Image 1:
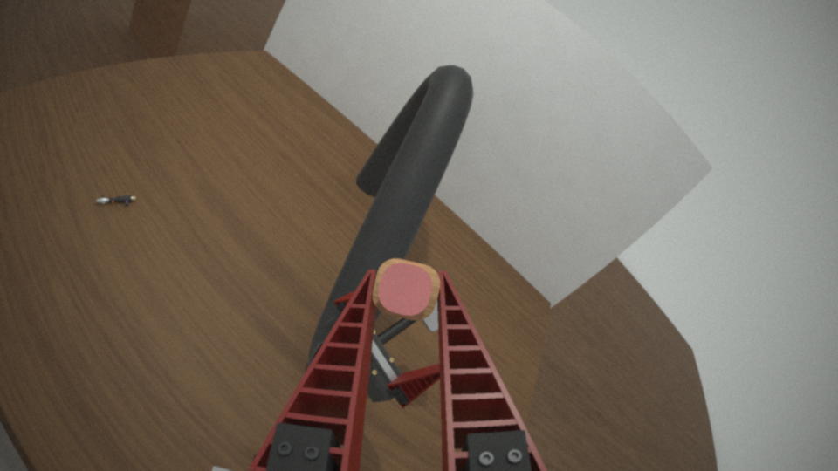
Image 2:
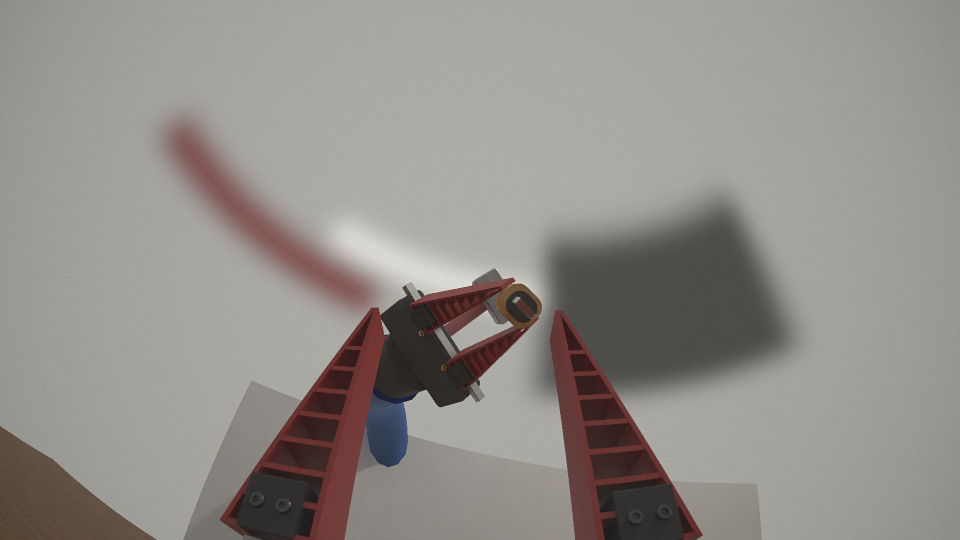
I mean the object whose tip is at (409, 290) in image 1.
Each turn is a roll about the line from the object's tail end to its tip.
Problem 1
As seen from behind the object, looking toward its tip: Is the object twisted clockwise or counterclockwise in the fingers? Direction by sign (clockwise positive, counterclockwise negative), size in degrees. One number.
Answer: 12.4
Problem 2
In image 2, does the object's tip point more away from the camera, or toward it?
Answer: toward
